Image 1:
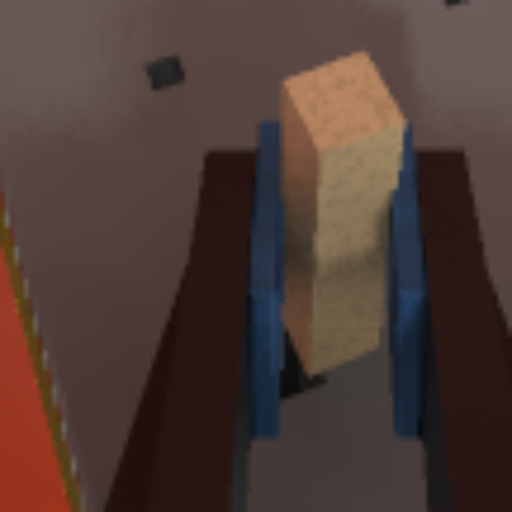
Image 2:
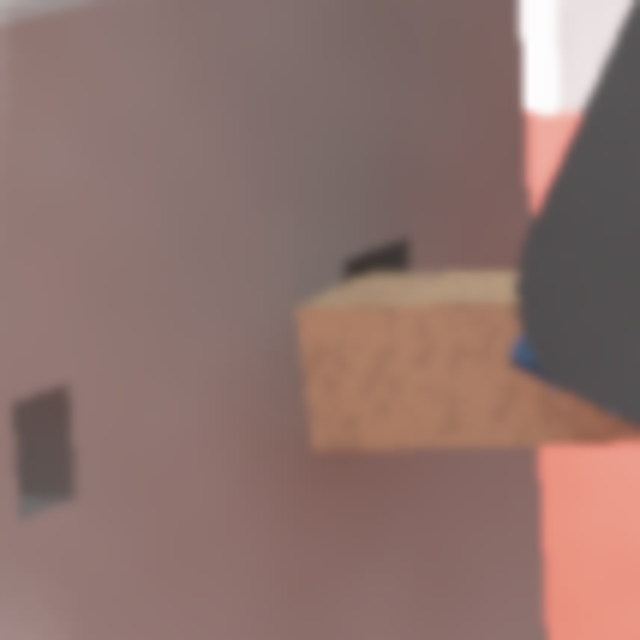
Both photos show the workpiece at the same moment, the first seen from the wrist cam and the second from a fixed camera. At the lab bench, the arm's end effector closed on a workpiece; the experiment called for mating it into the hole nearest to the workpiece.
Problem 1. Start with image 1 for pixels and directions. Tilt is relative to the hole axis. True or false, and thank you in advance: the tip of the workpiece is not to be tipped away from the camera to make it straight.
True

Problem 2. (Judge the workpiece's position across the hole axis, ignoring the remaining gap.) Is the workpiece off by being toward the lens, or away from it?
Away from the lens, 3 mm.

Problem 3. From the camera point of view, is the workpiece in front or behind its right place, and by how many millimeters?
Behind, 3 mm

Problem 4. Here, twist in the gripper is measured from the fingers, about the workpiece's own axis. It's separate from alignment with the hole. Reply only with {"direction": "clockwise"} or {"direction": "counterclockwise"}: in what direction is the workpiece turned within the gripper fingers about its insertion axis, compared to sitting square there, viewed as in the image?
{"direction": "counterclockwise"}

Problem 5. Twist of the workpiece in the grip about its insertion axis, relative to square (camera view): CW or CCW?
CCW

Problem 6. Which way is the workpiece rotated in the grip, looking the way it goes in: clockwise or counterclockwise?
counterclockwise

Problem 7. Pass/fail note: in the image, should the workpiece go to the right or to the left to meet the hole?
To the left
